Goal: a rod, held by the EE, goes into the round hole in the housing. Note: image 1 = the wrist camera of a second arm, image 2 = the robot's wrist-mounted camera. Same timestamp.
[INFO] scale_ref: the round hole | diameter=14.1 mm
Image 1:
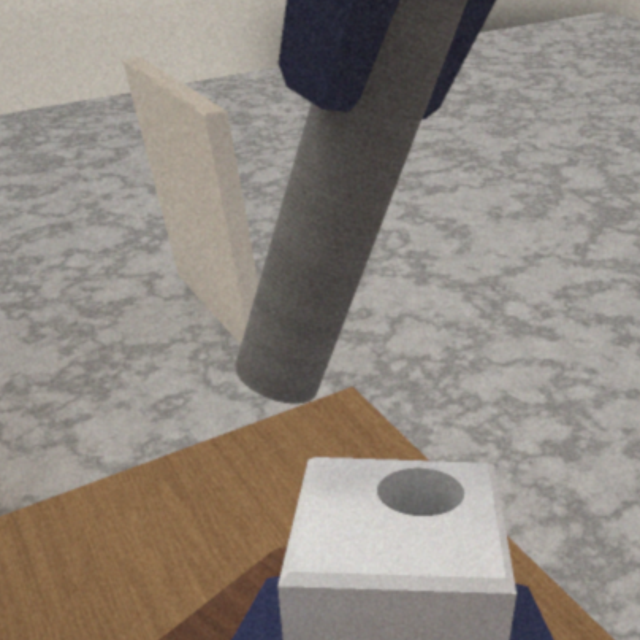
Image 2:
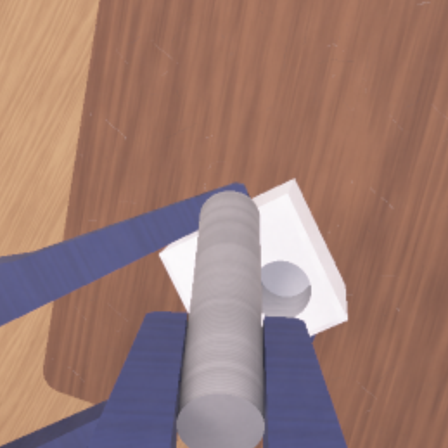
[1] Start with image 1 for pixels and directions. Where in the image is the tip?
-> [277, 377]
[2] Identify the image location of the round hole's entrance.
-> [420, 490]
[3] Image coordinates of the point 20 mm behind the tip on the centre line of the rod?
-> [320, 249]
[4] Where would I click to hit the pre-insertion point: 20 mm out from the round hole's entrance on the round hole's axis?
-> [426, 374]
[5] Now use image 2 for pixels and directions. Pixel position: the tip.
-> [230, 218]
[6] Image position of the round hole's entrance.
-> [280, 290]
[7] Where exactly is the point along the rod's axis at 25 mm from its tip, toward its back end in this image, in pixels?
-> [226, 287]
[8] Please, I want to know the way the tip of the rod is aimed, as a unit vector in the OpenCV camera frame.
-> [0.01, -0.53, 0.85]
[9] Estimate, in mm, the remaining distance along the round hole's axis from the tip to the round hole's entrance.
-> 18.6 mm
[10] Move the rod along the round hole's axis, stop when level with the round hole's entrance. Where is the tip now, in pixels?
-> [240, 205]
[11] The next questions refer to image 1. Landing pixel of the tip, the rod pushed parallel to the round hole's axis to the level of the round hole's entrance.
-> [285, 485]
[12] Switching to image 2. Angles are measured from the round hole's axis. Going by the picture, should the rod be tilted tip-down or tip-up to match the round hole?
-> tip-down
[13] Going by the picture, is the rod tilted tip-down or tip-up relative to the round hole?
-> tip-up
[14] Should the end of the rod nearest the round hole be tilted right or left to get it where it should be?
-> right
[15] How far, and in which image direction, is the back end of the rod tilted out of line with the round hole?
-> 6° to the right
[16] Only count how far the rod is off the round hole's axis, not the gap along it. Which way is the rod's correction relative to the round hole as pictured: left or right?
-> Right
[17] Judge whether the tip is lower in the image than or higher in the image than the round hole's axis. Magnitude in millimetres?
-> 19.5 mm higher
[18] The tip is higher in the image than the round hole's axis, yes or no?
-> yes
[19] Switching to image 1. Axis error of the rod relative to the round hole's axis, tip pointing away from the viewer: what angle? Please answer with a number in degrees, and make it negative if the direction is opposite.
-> +6
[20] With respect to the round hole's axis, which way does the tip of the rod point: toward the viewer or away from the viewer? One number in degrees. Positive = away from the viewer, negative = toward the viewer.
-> +6
